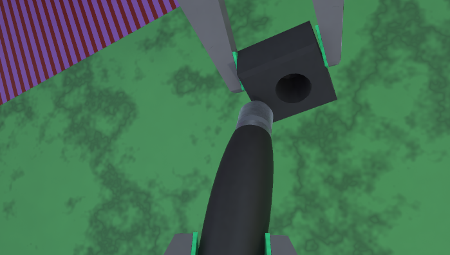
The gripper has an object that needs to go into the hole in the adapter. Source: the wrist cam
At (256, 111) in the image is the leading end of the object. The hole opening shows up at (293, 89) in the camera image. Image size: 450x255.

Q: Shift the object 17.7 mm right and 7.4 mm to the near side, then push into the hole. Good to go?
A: No. Swing the object's back end 8 degrees right and 3 degrees to the far side, pivoting on its tip. Then make that move, and push it straight in.
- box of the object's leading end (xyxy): [243, 100, 270, 122]
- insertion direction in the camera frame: [0.02, -0.68, 0.74]
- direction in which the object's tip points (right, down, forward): [0.16, -0.65, 0.74]
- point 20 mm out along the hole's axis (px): (297, 115)
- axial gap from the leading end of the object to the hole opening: 3.6 mm
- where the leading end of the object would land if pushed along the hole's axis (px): (256, 106)
